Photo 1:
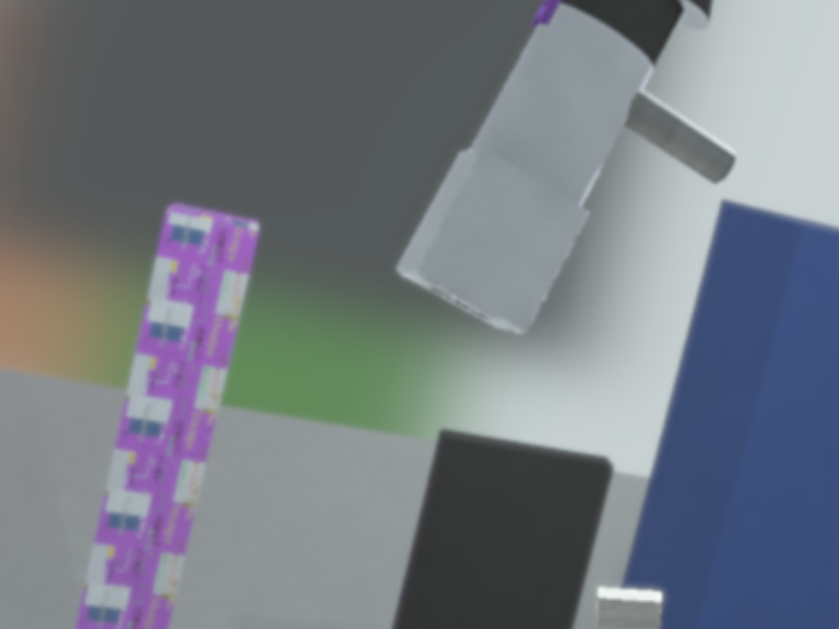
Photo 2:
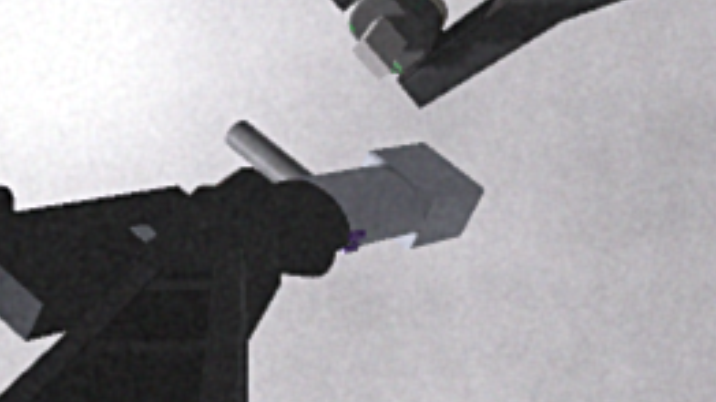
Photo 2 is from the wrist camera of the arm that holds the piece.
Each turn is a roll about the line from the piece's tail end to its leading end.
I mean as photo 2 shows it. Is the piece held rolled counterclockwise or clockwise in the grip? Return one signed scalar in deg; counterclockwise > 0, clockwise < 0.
-31

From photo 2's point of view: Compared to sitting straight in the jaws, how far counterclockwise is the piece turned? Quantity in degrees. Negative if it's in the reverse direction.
-31

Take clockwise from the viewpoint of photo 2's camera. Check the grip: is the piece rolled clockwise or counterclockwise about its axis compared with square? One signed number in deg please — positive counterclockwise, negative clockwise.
-31

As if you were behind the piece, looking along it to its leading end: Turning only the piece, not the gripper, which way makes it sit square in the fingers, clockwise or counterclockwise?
Counterclockwise
